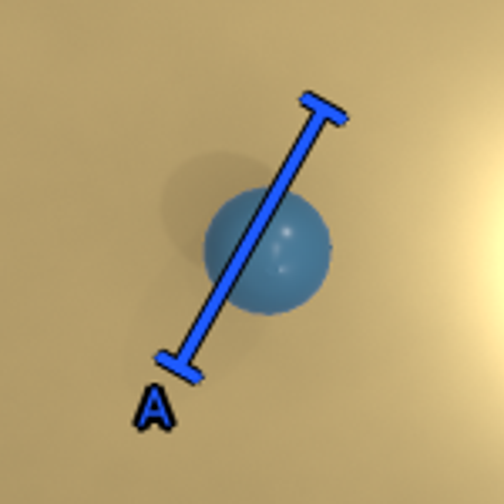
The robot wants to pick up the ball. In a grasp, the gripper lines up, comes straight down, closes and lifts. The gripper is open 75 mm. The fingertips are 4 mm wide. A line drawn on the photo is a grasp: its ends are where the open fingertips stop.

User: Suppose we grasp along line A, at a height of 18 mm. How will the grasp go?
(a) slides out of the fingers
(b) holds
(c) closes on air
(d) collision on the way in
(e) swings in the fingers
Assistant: b
